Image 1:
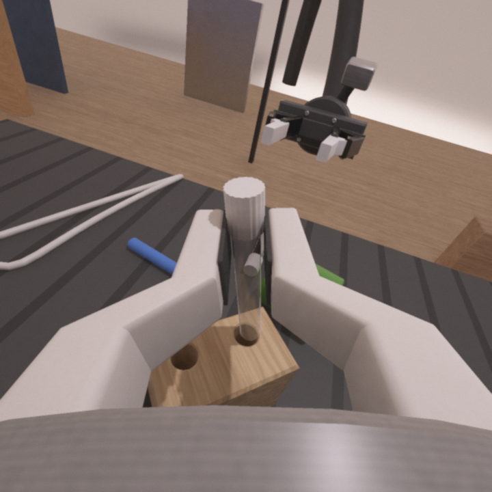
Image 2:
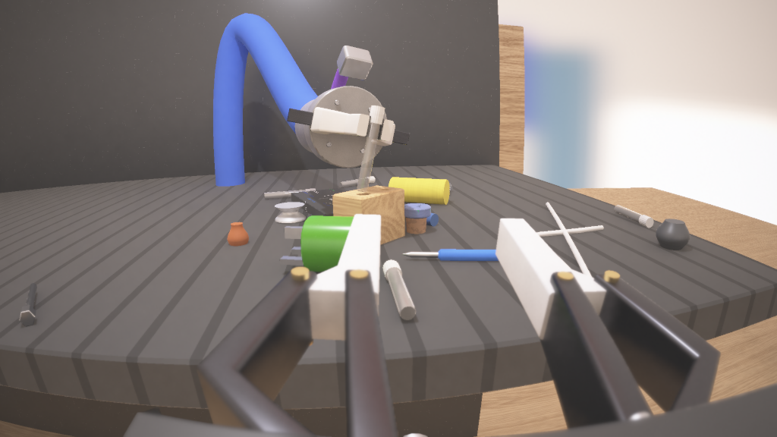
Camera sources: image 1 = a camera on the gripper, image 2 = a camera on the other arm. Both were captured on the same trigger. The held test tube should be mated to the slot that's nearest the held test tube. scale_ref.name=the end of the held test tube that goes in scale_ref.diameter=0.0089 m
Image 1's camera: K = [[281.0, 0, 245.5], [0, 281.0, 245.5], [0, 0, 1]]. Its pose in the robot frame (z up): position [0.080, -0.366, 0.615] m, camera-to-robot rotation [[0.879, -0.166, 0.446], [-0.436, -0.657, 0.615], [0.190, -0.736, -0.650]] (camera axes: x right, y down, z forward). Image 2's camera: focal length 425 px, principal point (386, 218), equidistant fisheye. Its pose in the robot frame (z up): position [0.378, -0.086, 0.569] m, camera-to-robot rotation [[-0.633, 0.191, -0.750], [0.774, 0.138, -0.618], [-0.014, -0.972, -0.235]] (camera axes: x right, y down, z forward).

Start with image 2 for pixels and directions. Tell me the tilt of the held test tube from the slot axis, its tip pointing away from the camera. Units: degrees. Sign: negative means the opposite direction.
-5
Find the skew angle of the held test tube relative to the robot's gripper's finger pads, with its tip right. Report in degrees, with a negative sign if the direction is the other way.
0
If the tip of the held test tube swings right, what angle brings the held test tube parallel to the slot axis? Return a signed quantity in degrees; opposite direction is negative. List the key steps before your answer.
Tip at (361, 191)
50 mm back along its center line: (373, 130)
If it were straight, that would be at (360, 129)
The difference has a component of 13.1 px right
At about 1.25 px/mm, that's 13.1 / 1.25 = 10.5 mm
Its top leans asin(10.5 / 50) = 12° that way, so its tip points left
So: 12
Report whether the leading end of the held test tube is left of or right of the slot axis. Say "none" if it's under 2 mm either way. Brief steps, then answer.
Tip at (361, 191), slot at (363, 194)
Gap along the axis ≈ 2.3 mm
Pushed straight in, it lands at (361, 194)
Its miss has a component of 1.6 px left
Scale that way ≈ 1.23 px/mm
Offset = 1.6 / 1.23 = 1.3 mm
So: none
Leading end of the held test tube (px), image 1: (250, 332)
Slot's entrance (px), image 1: (246, 334)
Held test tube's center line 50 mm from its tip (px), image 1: (246, 243)
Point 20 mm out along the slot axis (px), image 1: (256, 306)
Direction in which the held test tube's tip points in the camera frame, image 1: [0.03, 0.75, 0.66]
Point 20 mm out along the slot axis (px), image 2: (362, 169)
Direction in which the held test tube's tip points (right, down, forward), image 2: [-0.19, 0.97, 0.14]
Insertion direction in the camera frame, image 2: [0.01, 0.97, 0.23]
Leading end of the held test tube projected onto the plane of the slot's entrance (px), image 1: (249, 334)
